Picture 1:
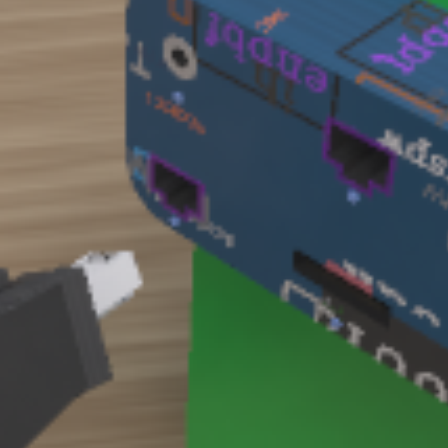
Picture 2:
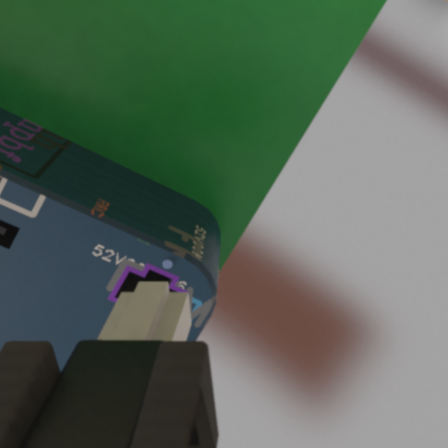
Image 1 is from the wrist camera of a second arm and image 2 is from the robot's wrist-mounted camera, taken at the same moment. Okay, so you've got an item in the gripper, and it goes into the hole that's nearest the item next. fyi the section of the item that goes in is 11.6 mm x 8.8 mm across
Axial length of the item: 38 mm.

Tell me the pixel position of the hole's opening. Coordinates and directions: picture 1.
[175, 186]
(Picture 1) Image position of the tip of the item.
[115, 268]
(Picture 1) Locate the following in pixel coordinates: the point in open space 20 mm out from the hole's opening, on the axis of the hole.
[99, 237]
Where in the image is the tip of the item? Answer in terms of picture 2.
[157, 307]
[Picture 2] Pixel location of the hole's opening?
[148, 295]
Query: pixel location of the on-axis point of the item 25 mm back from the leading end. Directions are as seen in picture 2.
[105, 434]
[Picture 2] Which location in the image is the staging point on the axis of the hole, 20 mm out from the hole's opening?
[129, 364]
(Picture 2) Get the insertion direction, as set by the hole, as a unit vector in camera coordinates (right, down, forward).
[-0.11, -0.29, 0.95]
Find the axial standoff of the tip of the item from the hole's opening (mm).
16 mm
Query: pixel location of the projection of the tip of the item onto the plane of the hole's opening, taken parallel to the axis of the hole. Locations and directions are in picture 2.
[169, 257]
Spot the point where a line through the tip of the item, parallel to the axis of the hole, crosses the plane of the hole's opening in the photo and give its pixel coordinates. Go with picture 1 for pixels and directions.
[176, 227]
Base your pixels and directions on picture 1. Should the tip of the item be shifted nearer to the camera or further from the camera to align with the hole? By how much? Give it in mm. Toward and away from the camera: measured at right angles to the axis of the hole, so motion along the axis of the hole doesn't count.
nearer, 7 mm
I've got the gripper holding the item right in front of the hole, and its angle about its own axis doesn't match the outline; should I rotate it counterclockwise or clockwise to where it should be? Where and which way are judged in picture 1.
Rotate it 32° clockwise.
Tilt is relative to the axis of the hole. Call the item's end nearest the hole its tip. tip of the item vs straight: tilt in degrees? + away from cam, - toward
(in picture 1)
+8°
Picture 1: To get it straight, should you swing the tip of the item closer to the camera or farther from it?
closer
